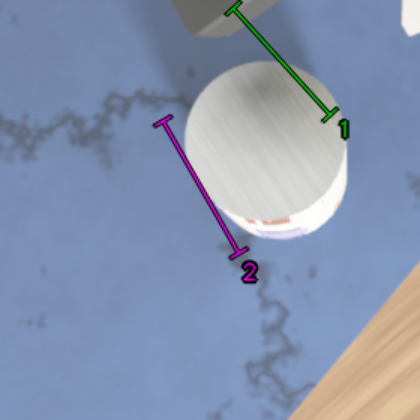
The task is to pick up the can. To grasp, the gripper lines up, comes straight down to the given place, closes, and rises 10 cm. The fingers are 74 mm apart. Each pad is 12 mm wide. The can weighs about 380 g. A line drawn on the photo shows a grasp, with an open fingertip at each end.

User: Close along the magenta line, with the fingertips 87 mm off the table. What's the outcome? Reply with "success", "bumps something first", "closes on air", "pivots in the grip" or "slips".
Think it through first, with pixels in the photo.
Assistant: Open fingertips: [162, 121] and [238, 253]
Way in: clear.
The fingers overlap it by 23 mm from their tips.
They meet a corner or a slope.
That's too steep for friction to hold.
Answer: slips
